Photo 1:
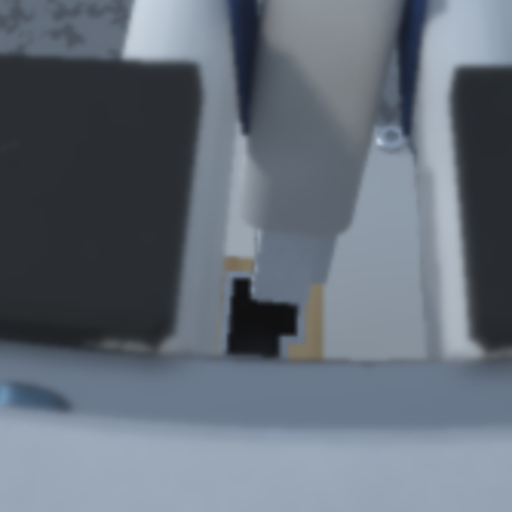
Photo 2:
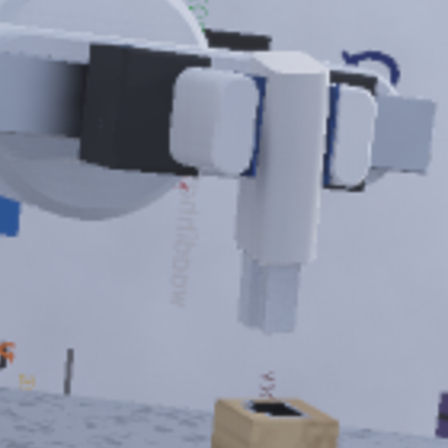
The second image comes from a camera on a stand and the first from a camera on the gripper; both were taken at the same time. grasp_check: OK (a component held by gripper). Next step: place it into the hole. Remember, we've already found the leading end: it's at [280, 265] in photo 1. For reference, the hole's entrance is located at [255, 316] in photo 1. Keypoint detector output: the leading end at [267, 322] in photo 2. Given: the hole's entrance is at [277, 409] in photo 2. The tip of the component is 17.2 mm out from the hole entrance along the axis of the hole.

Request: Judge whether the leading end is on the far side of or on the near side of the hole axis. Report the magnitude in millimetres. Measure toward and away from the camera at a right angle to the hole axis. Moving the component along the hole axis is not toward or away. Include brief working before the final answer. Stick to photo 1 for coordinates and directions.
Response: Photo 1: leading end at [280, 265], hole at [255, 316]
Photo 2: leading end at [267, 322], hole at [277, 409]
Let g be the gap along the axis, d the offset away from photo 1's camera, and s the offset to the right in photo 1
s ≈ 3.4 mm
In photo 1 it looks 6.2 mm out along the axis: 0.45 g + 0.89 d - 0.03 s = 6.2
In photo 2 it looks 16.8 mm out along the axis: 0.98 g - 0.18 d - 0.1 s = 16.8
Solving: g = 17.2 mm, d = -1.6 mm
Final answer: near side, 1.6 mm
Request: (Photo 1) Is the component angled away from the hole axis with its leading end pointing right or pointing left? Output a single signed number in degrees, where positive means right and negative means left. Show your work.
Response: Leading end at [280, 265]
30 mm back along its center line: [314, 77]
If it were straight, that would be at [281, 110]
The difference has a component of 34.3 px right
At about 10.18 px/mm, that's 34.3 / 10.18 = 3.4 mm
Its rear end leans asin(3.4 / 30) = 7° that way, so its leading end points left
Final answer: -7
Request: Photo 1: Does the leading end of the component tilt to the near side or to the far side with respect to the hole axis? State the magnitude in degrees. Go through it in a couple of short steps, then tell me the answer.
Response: If it were straight, the component would be seen about 30° from end-on
It's seen about 39° from end-on
Its rear end leans 39 - 30 = 9° to the far side, so its leading end points to the near side
Final answer: near side, 9 deg
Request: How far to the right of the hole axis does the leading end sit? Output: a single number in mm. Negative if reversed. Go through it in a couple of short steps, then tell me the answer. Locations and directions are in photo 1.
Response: Leading end at [280, 265], hole at [255, 316]
Gap along the axis ≈ 17.2 mm
Pushed straight in, it lands at [280, 326]
Its miss has a component of 24.7 px right
Scale that way ≈ 7.31 px/mm
Offset = 24.7 / 7.31 = 3.4 mm
Final answer: 3.4
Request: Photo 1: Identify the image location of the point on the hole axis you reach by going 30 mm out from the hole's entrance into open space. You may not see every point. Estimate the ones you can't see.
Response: [250, 197]
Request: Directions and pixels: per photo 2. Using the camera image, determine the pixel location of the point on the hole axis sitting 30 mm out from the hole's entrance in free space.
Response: [293, 260]
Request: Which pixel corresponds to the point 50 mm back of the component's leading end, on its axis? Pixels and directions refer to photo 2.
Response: [288, 77]
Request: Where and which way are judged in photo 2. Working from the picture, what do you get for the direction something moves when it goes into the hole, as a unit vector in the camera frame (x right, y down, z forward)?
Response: [-0.11, 0.98, 0.18]
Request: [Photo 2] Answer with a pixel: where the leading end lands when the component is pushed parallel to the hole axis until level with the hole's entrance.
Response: [258, 407]
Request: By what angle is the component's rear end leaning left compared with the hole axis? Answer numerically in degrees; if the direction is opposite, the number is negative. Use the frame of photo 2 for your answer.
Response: 1
